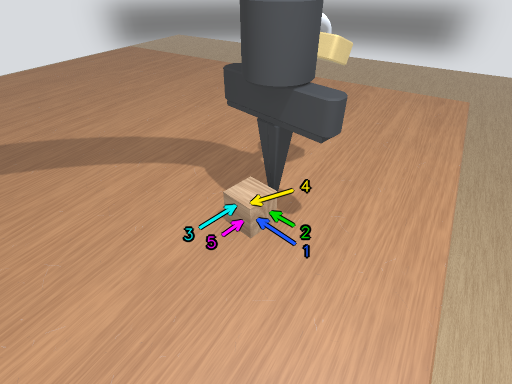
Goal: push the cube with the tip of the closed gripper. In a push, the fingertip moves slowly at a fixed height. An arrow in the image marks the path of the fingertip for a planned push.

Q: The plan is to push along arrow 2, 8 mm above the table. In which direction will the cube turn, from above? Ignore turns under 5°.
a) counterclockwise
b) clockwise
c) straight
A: a

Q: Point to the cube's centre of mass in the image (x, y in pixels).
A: (250, 206)
